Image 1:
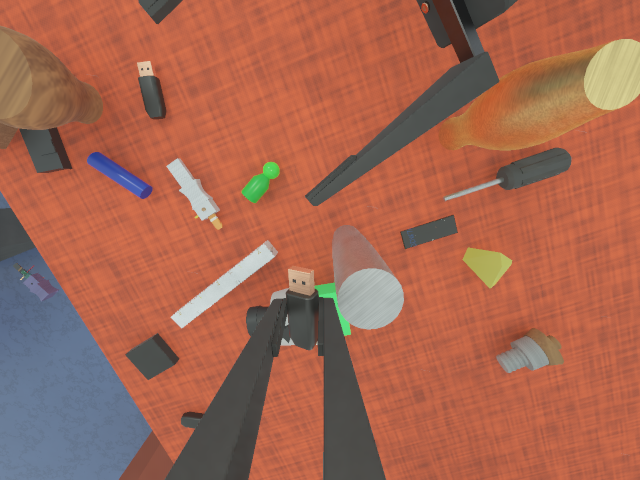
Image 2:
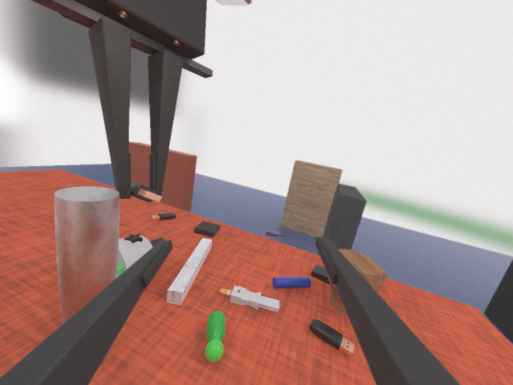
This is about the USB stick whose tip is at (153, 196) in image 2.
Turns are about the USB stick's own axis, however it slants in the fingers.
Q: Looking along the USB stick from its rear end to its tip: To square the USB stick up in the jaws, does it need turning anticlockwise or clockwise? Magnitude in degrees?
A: clockwise, 26.1°
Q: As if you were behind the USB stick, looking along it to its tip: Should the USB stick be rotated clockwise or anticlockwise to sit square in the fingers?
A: clockwise
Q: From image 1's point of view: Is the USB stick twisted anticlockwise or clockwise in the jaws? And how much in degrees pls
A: clockwise, 26.1°
